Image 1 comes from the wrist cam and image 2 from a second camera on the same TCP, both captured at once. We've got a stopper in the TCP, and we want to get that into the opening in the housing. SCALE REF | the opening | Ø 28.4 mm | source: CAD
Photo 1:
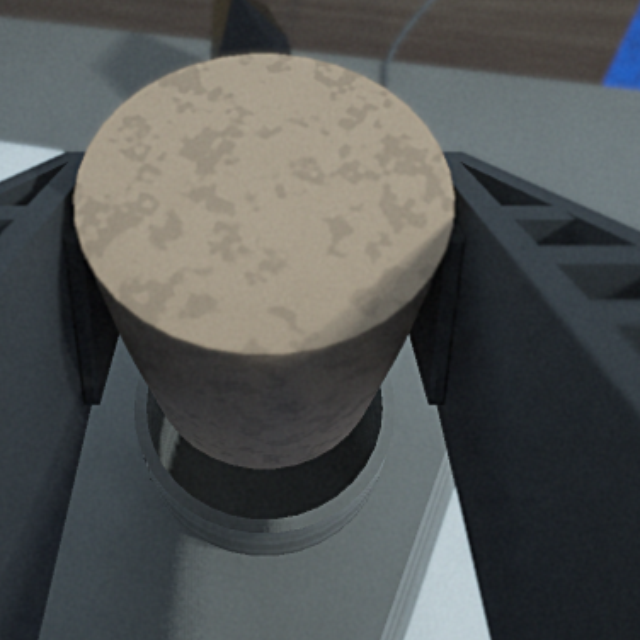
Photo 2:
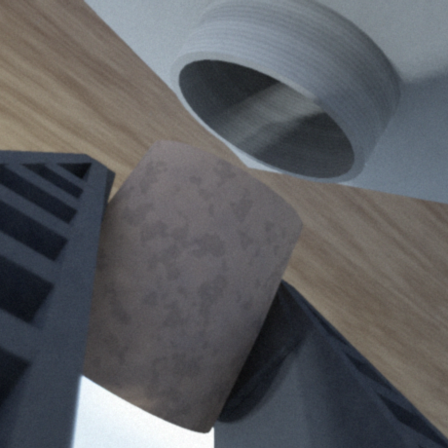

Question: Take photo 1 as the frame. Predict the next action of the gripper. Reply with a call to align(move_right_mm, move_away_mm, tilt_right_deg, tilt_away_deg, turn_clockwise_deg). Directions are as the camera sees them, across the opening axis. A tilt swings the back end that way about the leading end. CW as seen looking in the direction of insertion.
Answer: align(0.0, 0.0, 0, 0, 0)
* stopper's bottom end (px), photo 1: (264, 357)
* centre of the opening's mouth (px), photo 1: (264, 398)
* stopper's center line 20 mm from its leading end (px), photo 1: (264, 257)
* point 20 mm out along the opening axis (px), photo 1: (264, 318)
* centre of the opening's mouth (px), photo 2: (262, 124)
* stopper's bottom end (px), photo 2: (225, 189)
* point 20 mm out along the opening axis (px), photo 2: (194, 242)
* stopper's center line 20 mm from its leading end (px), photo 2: (156, 309)
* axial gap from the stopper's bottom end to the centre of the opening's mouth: 11 mm
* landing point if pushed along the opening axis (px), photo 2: (262, 125)
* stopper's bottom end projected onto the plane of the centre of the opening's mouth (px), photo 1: (264, 398)
